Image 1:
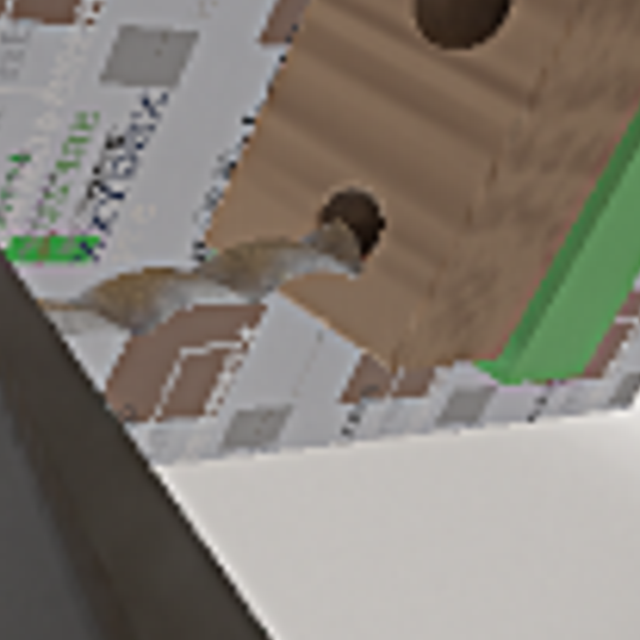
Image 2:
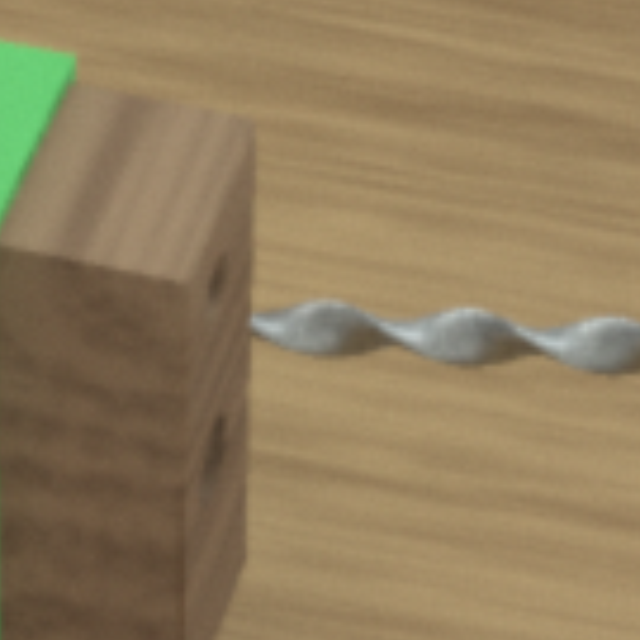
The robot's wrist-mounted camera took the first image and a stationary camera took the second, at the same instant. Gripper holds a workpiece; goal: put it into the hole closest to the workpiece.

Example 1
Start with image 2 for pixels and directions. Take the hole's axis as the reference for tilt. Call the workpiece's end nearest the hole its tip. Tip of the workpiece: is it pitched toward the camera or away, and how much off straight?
Away, 7°

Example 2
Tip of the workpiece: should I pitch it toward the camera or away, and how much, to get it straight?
Toward, 7°

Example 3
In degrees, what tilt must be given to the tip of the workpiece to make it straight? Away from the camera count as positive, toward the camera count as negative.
-7°

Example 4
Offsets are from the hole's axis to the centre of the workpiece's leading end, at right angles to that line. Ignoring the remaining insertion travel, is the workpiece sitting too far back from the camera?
No.

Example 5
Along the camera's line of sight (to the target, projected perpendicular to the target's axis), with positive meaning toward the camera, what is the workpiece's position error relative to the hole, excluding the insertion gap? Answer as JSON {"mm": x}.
{"mm": 3.1}

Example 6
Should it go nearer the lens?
No

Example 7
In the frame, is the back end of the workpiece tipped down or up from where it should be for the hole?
up

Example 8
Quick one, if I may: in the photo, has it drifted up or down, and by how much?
Down, 2.5 mm
